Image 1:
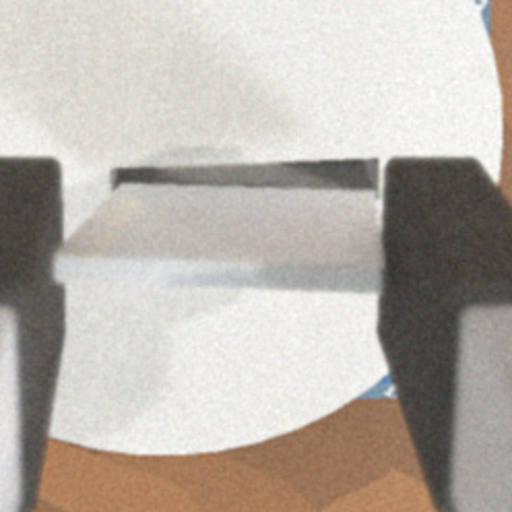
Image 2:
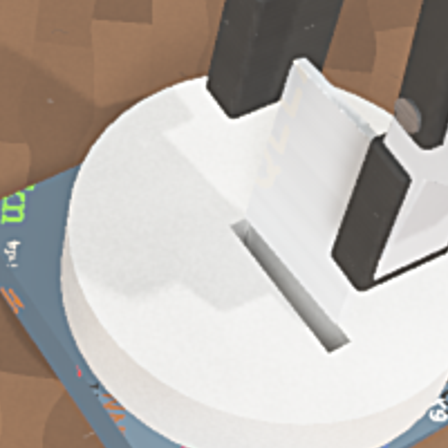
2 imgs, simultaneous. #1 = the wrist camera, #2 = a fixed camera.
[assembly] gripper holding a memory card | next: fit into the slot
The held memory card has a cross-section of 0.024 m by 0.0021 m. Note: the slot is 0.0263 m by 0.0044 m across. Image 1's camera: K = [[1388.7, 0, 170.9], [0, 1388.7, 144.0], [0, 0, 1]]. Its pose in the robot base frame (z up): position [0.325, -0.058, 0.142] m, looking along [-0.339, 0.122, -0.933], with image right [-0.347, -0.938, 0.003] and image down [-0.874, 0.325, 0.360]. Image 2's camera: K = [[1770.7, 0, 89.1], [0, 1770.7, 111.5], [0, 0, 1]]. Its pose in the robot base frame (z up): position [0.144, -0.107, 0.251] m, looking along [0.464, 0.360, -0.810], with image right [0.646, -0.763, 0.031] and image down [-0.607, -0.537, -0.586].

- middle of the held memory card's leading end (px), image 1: (247, 198)
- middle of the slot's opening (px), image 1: (244, 184)
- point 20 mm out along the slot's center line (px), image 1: (256, 259)
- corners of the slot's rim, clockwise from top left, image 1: (109, 167), (379, 157), (379, 199), (111, 210)
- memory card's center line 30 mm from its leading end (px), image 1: (217, 268)
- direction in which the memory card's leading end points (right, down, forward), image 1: [0.13, -0.13, 0.98]
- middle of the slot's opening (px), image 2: (289, 282)
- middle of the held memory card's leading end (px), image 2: (294, 267)
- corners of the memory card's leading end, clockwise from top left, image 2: (244, 217), (254, 213), (346, 321), (335, 325)
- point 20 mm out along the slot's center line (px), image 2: (314, 207)
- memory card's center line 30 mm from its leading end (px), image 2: (345, 120)
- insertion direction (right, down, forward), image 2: [-0.09, 0.61, 0.78]
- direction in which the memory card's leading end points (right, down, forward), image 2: [-0.17, 0.74, 0.65]
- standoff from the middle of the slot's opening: 4.2 mm
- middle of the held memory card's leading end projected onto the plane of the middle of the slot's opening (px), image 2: (289, 282)
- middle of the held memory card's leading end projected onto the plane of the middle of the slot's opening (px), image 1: (244, 184)

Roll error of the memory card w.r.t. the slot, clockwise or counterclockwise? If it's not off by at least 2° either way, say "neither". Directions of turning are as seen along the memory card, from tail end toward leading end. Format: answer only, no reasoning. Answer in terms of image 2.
clockwise

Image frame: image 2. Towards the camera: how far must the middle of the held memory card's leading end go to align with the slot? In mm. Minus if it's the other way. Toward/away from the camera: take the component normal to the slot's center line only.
0.0

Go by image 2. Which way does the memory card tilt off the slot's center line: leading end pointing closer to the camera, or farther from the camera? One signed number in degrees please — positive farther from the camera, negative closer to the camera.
-12

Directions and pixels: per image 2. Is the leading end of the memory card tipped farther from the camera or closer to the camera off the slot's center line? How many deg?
closer, 12°
